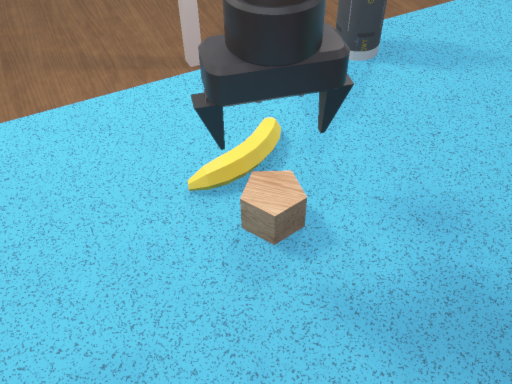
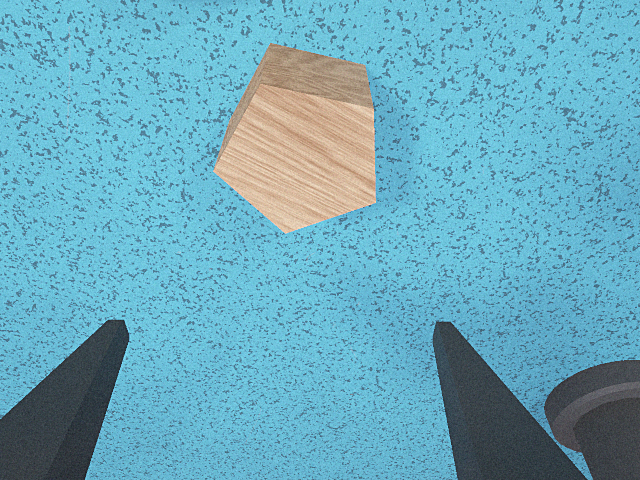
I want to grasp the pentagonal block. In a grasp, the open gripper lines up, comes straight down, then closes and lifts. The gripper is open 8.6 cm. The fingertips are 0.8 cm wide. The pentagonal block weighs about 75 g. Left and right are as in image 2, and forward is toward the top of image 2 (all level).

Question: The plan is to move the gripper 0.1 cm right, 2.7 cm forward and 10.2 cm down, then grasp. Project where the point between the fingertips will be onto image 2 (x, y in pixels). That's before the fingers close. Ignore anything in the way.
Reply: [295, 89]

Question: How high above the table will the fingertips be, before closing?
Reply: 1.6 cm

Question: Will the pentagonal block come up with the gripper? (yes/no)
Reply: yes

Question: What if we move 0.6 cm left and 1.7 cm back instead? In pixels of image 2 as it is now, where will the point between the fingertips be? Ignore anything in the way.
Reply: [263, 367]

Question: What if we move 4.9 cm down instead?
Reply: [289, 222]

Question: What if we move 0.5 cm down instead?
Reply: [281, 315]

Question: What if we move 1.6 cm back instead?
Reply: [283, 366]

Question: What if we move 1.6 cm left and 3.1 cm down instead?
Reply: [237, 257]

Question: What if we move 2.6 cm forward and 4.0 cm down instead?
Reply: [284, 173]

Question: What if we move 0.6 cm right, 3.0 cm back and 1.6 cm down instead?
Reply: [306, 351]
